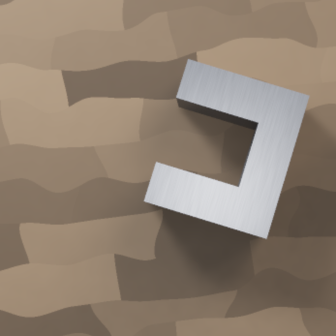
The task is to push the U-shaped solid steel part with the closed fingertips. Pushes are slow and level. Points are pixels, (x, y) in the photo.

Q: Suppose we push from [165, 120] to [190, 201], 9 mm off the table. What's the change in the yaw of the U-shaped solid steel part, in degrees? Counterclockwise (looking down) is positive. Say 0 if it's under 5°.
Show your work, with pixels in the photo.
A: In the photo, it goes mostly down.
The center of mass is at [234, 153].
The push's line passes left of the center of mass.
Pushing down, left of the center of mass, turns it counterclockwise.
Answer: 26
